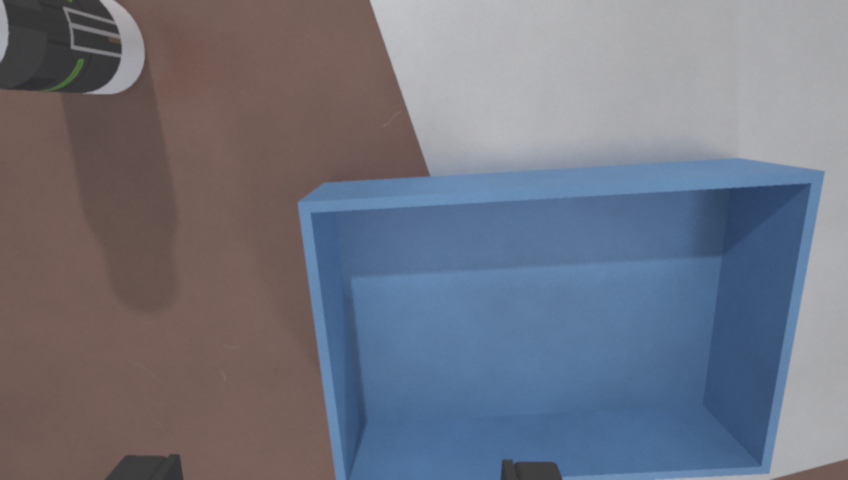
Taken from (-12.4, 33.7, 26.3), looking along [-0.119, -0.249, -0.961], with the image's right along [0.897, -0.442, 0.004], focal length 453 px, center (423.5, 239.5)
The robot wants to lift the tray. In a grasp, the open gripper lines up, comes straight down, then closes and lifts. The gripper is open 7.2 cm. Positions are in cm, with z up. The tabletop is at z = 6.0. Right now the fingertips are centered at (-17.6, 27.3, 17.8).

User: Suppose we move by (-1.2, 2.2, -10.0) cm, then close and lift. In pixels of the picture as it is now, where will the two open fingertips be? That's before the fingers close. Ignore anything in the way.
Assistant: (248, 268) and (415, 271)

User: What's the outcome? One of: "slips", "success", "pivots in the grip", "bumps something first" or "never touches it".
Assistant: success

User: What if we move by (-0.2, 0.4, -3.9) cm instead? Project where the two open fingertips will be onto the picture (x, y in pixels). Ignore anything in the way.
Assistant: (235, 369) and (468, 373)
